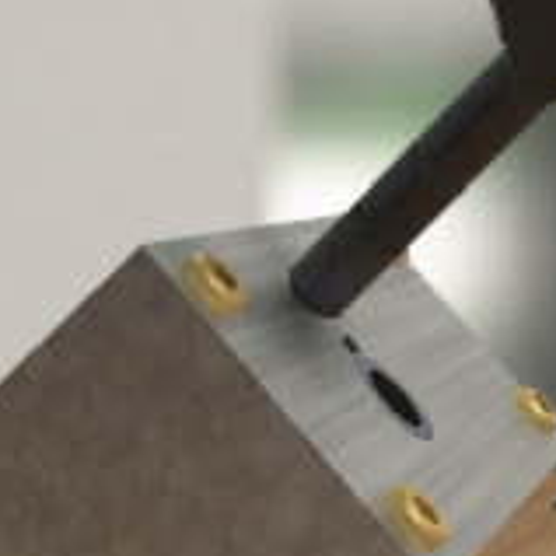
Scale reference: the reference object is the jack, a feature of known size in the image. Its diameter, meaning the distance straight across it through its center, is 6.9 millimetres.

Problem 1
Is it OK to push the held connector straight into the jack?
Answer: Not yet. Swing the held connector's back end 2° toward the bottom of the picture, pivoting on its tip. Shift the held connector 12 mm toward the bottom of the picture. Then push it straight in.
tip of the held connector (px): [307, 299]
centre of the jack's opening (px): [394, 398]
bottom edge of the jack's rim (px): [420, 426]
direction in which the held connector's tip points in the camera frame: [-0.68, 0.70, 0.21]
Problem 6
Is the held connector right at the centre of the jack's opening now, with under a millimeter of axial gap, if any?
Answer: yes
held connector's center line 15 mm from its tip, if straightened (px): [426, 189]
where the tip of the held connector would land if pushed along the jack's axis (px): [305, 301]
